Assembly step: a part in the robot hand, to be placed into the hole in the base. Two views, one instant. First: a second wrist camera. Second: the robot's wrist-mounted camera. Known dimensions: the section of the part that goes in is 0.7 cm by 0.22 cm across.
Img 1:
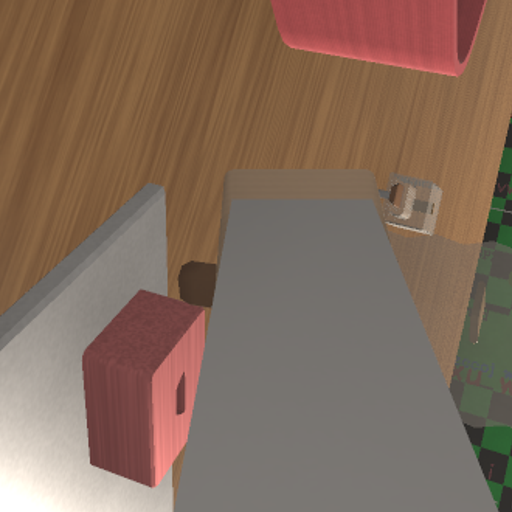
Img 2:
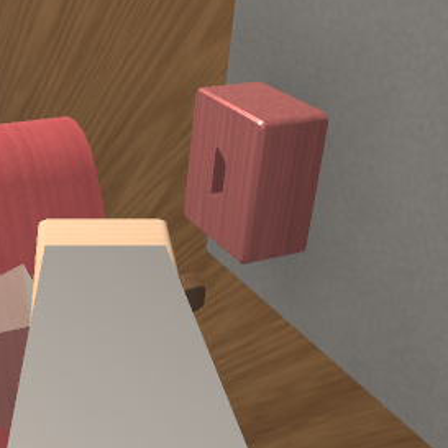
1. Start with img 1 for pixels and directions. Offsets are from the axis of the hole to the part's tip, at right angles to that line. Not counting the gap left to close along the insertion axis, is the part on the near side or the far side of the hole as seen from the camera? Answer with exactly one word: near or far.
near

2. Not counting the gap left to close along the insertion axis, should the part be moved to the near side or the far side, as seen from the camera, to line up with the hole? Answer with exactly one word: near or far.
far

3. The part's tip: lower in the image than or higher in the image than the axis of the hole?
Higher
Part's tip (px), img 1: (181, 285)
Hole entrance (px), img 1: (180, 396)
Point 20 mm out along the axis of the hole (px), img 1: (309, 439)
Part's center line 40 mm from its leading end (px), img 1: (484, 331)
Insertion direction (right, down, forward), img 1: [-0.92, -0.19, 0.34]
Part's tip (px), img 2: (202, 293)
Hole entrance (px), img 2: (218, 174)
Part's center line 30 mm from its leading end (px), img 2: (15, 344)
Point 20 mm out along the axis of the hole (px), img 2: (91, 194)
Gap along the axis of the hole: 0.5 mm
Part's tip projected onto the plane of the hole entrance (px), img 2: (204, 292)
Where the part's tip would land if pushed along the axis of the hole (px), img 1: (178, 284)
